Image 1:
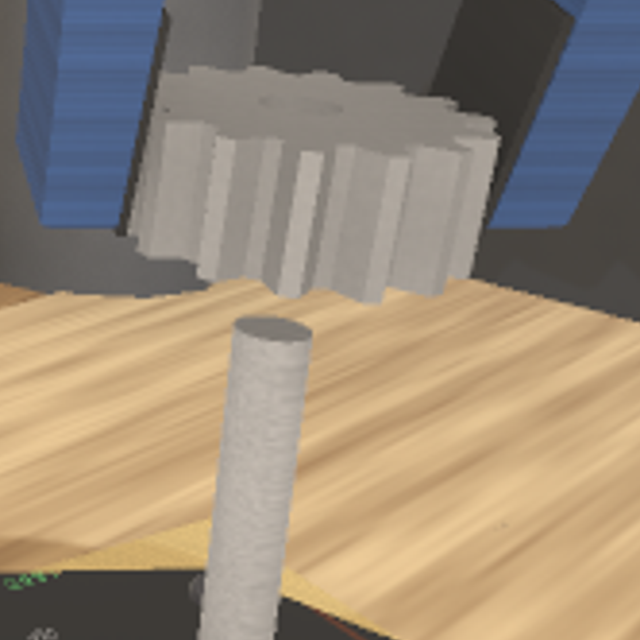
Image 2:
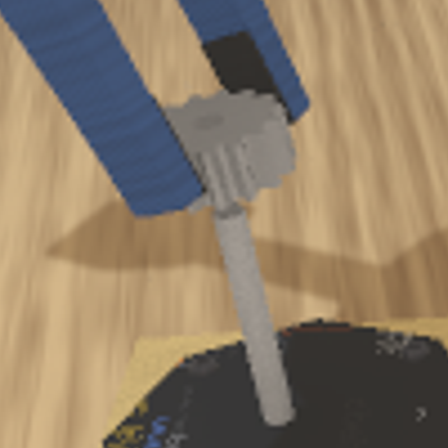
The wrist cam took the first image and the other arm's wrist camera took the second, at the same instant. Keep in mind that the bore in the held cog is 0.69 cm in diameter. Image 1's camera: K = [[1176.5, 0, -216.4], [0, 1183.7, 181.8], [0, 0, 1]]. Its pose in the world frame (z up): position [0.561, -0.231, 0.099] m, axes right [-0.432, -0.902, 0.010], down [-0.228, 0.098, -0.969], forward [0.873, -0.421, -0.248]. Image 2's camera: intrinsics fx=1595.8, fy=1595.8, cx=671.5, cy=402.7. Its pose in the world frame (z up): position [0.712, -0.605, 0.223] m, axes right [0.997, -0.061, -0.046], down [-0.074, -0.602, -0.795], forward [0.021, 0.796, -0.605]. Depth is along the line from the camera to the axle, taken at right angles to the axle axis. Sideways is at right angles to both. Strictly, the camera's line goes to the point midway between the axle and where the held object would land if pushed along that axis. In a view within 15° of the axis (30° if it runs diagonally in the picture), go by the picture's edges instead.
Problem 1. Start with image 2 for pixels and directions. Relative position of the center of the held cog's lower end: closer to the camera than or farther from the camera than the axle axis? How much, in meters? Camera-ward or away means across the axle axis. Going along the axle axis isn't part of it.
0.0008 m closer
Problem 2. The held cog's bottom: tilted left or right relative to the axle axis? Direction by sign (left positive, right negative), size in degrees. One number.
-4
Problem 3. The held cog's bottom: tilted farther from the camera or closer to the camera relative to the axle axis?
Closer
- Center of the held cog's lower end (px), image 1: [279, 233]
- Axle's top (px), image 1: [273, 328]
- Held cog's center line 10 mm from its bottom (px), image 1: [297, 124]
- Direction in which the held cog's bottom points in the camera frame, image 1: [-0.02, 0.95, 0.32]
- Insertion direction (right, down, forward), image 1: [-0.01, 0.97, 0.25]
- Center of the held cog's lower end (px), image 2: [223, 175]
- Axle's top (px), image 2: [228, 210]
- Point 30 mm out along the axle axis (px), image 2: [195, 76]
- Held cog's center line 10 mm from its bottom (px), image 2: [209, 130]
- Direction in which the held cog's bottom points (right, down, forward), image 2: [0.12, 0.80, 0.59]
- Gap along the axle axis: 0.0085 m
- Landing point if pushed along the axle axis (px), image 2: [232, 211]
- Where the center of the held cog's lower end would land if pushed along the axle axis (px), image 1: [268, 323]
